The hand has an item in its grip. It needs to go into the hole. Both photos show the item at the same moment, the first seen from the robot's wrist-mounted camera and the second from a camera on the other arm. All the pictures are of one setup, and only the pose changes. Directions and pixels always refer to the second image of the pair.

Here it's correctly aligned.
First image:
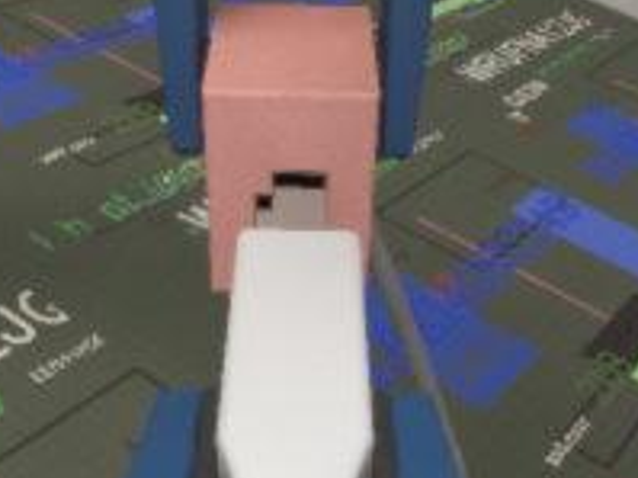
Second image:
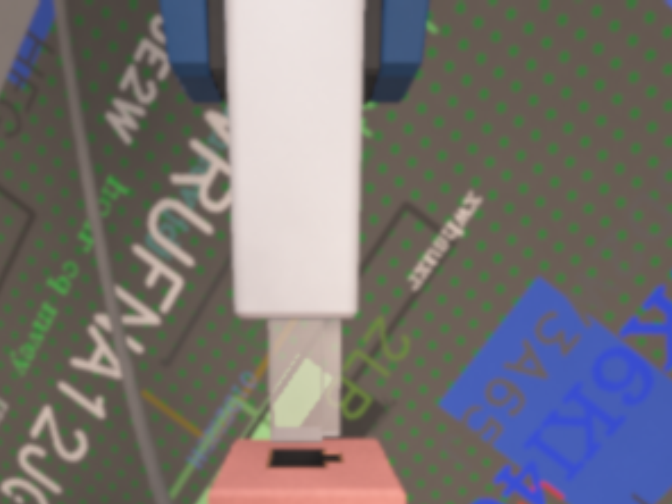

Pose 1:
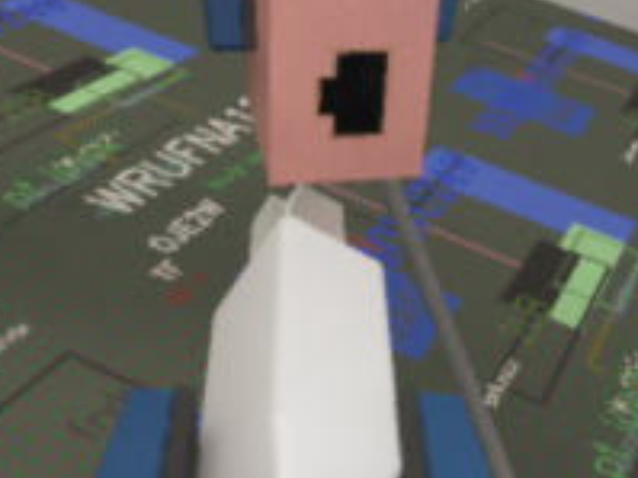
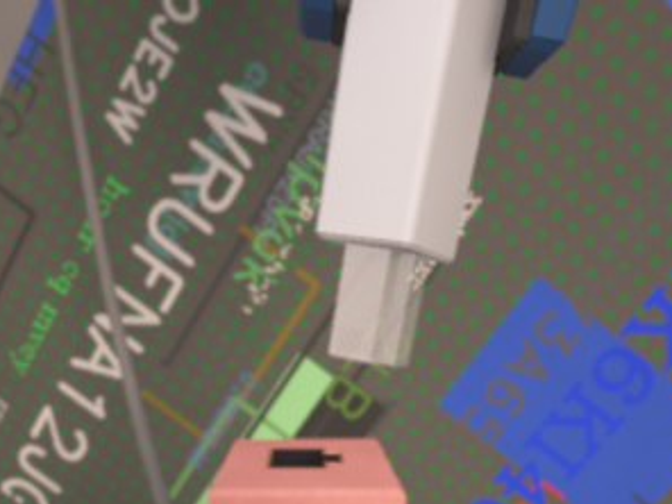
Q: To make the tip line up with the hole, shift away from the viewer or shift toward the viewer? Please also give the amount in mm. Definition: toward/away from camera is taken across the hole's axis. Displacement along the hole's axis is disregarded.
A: 13 mm toward
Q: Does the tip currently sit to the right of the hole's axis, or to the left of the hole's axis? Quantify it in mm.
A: 10 mm right
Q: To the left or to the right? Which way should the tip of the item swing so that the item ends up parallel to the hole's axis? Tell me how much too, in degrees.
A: 9° right
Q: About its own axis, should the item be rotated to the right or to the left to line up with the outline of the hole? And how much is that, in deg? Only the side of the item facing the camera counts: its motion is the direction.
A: 30° right
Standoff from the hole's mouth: 12 mm

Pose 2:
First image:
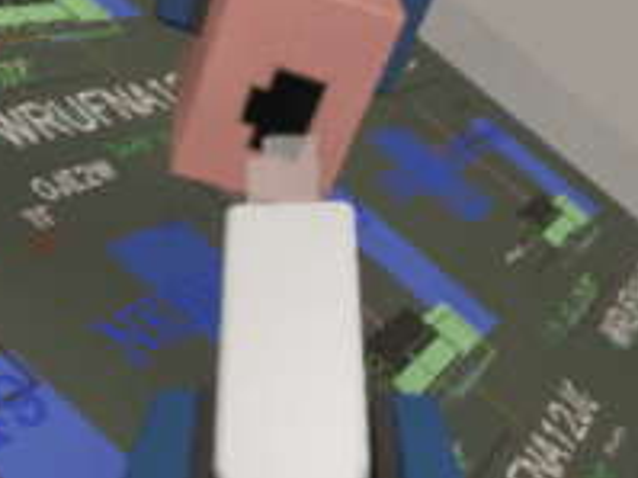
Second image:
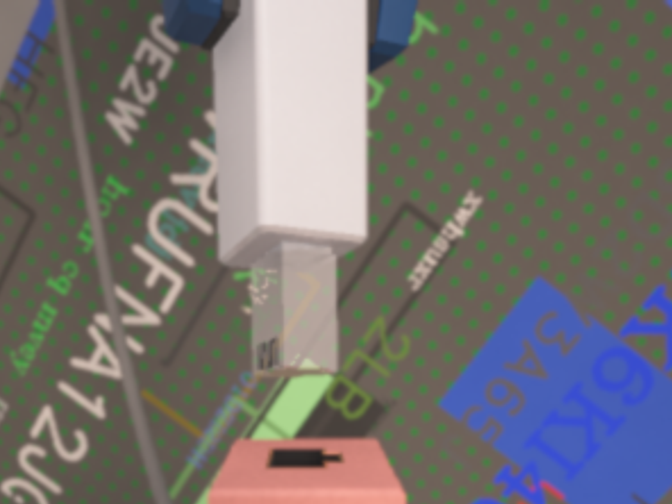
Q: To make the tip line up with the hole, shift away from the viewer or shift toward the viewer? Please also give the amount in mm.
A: 2 mm toward
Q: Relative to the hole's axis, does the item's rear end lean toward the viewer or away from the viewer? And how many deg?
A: 11° away
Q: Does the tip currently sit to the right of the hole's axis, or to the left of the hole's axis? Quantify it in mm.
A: 1 mm left
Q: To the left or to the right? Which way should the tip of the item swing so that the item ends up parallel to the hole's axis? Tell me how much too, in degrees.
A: 0°
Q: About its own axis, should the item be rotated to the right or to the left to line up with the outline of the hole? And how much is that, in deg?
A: 24° left
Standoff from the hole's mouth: 11 mm

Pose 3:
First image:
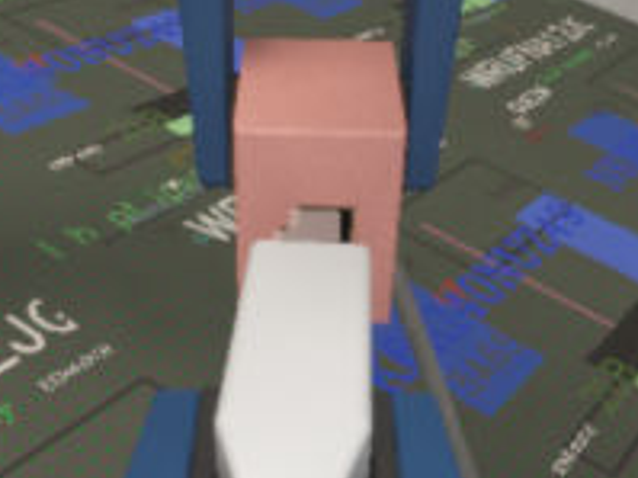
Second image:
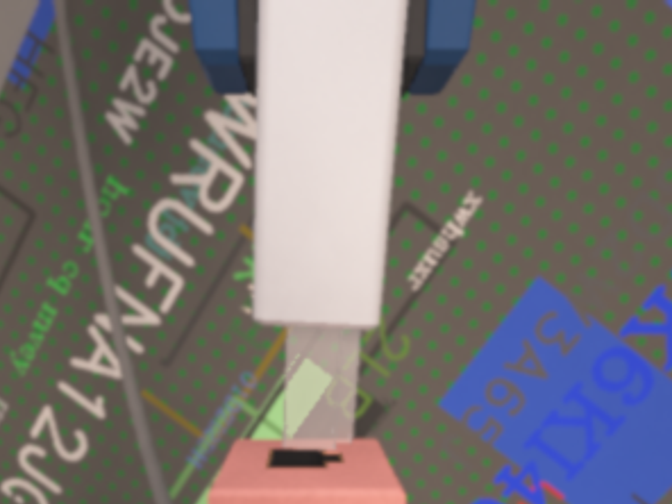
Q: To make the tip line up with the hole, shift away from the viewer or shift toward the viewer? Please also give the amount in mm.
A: 2 mm away
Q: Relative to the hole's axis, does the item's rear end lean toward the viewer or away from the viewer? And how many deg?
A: 5° toward
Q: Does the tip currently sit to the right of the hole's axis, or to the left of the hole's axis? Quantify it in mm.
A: 2 mm right
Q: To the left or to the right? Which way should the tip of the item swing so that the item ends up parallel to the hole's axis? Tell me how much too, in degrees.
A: 3° right
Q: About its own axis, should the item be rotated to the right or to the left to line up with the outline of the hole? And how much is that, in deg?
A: 0°
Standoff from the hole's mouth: 3 mm

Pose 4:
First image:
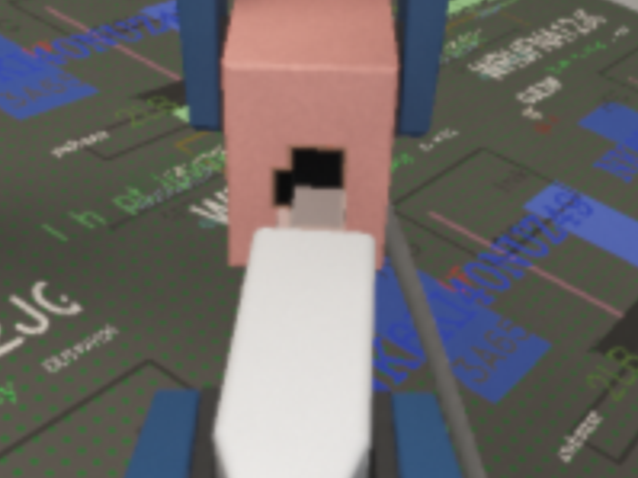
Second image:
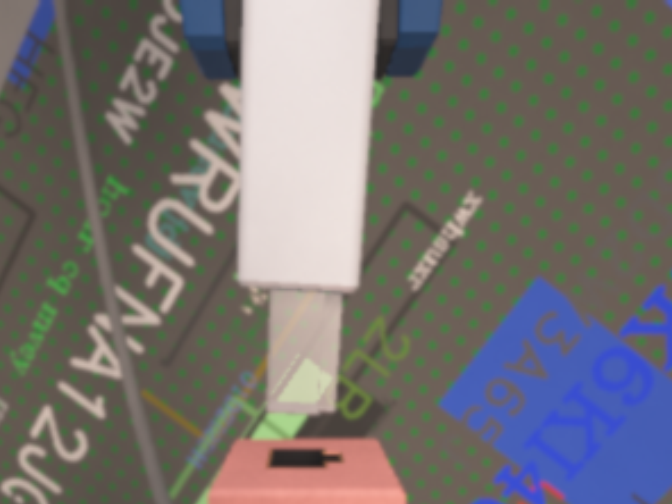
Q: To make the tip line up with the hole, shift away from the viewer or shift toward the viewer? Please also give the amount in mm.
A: 2 mm toward
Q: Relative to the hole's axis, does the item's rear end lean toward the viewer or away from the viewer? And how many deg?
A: 0°
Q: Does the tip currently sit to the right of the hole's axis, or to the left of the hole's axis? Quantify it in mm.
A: 1 mm left
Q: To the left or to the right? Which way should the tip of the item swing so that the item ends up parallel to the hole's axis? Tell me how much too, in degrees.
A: 3° right
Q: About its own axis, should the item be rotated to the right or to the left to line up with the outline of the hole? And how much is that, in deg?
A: 0°
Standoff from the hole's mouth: 6 mm

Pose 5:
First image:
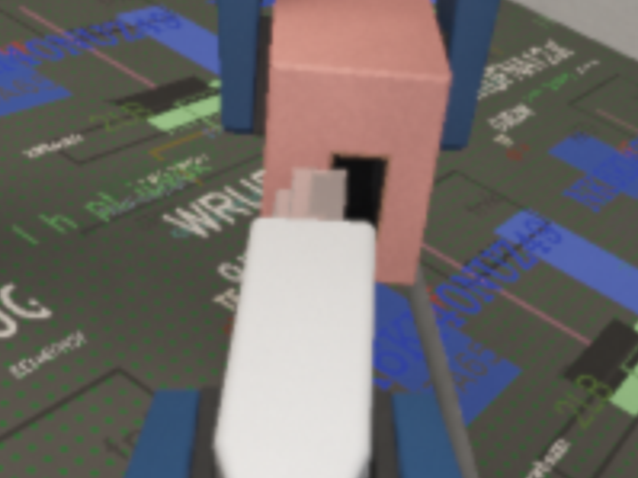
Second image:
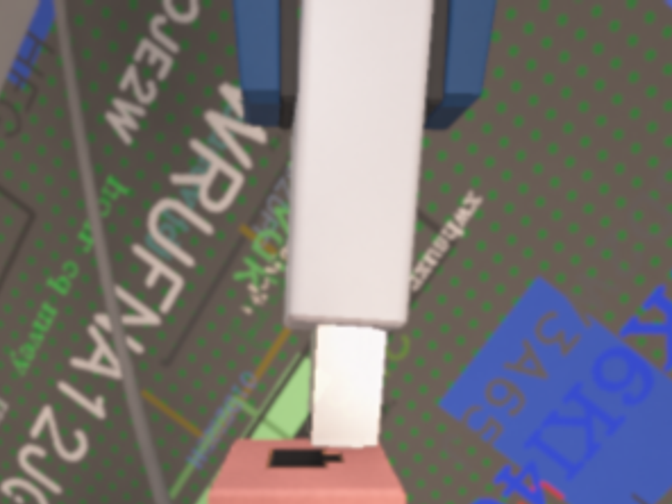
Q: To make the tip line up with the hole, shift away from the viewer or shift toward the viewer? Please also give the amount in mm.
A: 1 mm toward
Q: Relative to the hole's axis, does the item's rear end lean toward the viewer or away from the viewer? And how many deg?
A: 6° away
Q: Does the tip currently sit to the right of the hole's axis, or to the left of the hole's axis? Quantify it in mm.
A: 5 mm right
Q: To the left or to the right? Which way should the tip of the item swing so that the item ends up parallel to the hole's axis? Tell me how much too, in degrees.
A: 3° right
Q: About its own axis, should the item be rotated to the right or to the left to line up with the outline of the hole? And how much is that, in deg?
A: 4° left
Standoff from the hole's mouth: 2 mm
